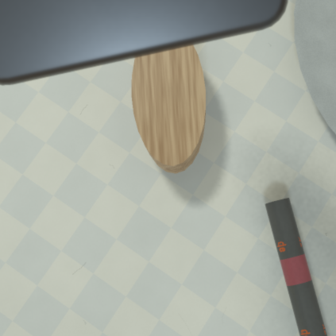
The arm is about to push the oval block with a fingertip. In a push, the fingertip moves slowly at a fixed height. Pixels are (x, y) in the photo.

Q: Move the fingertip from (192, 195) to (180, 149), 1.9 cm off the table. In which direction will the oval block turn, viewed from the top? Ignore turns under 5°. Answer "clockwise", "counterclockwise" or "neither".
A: neither

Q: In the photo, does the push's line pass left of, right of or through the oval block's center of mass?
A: Through it

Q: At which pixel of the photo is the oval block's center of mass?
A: (170, 99)
